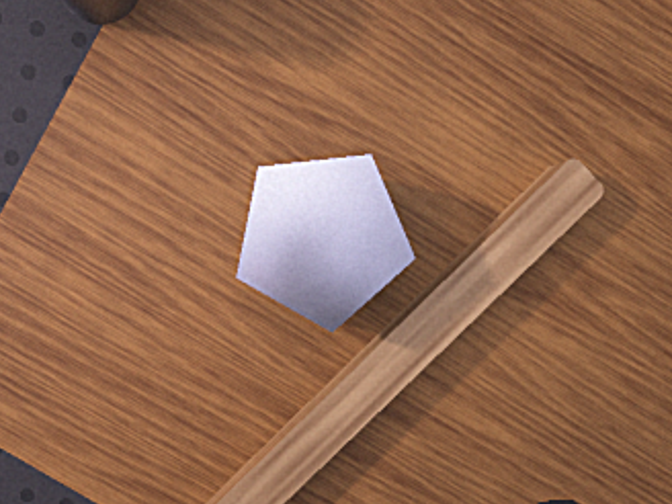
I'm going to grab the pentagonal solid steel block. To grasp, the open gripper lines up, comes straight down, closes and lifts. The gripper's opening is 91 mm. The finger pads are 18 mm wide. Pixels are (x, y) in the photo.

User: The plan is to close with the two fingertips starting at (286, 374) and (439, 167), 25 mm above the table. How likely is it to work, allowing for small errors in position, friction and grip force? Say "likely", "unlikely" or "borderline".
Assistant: borderline
